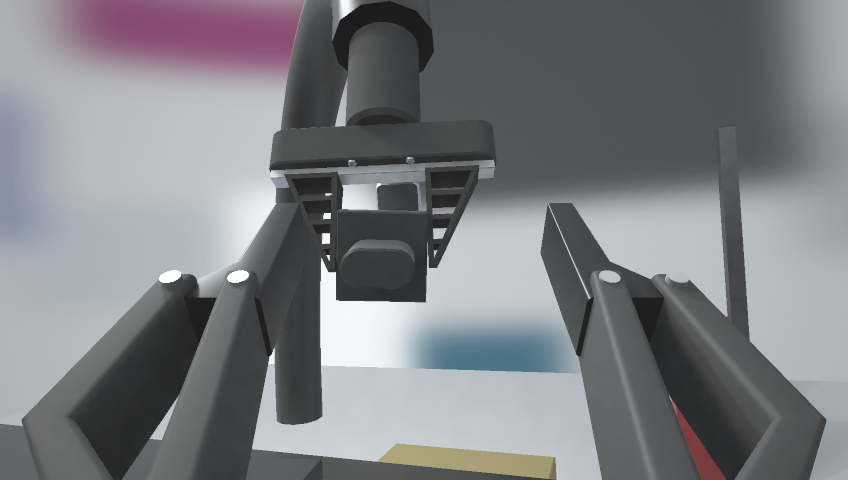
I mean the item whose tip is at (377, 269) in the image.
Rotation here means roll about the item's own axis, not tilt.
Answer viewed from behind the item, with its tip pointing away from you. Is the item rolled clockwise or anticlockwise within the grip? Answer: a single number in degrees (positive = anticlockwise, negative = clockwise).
+4

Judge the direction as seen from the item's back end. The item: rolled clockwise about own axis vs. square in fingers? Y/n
No

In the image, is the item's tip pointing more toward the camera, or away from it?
Toward
